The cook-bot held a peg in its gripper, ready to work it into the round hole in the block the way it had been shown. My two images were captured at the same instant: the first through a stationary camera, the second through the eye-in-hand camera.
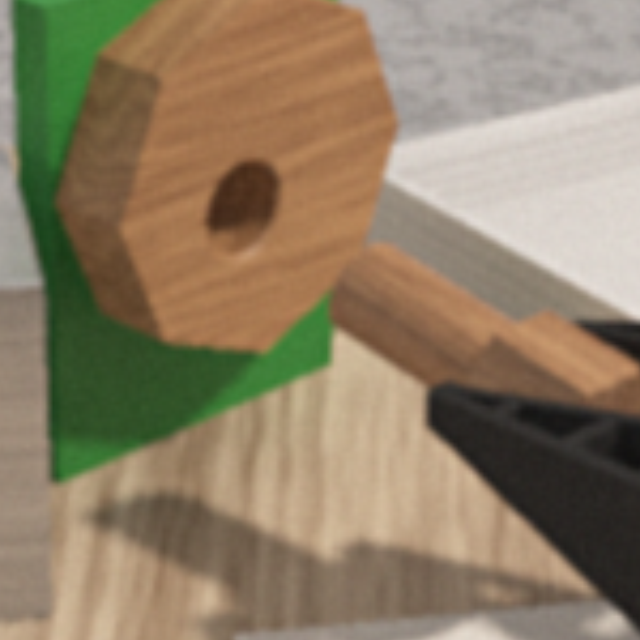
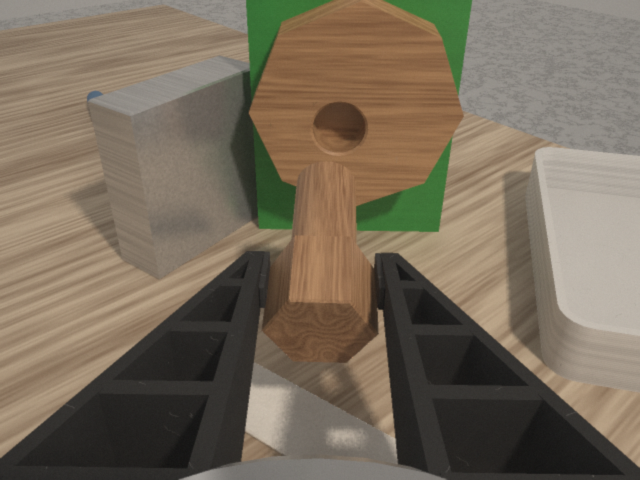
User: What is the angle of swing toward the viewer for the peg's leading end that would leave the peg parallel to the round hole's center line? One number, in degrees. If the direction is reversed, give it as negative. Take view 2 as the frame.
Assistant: -10
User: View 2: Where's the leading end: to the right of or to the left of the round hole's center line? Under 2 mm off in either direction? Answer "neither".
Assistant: left
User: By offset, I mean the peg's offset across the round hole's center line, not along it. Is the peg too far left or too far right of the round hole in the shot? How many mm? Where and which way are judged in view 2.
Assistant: Left, 3.9 mm
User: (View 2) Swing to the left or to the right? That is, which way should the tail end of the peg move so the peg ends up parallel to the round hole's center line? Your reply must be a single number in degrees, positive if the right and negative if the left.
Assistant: 1
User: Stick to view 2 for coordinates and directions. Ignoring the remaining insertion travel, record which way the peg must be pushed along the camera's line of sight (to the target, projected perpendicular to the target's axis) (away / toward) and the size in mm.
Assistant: Toward, 2.8 mm
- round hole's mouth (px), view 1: (244, 210)
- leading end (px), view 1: (364, 286)
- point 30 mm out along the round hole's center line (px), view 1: (374, 261)
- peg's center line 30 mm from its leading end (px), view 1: (500, 375)
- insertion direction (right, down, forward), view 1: [-0.66, -0.30, 0.69]
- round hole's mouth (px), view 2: (339, 129)
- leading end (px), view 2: (326, 185)
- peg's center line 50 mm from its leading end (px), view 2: (319, 331)
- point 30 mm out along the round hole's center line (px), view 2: (340, 173)
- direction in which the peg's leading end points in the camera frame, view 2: [0.03, -0.69, 0.72]
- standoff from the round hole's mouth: 31.5 mm
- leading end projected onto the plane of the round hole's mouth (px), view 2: (327, 137)
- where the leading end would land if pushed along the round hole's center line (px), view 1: (228, 231)
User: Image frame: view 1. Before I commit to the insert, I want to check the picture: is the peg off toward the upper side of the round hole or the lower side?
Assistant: It's off toward the lower side in the picture.
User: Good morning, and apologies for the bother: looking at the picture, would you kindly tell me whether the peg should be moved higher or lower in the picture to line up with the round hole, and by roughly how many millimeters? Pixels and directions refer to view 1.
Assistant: Higher, by 4.4 mm
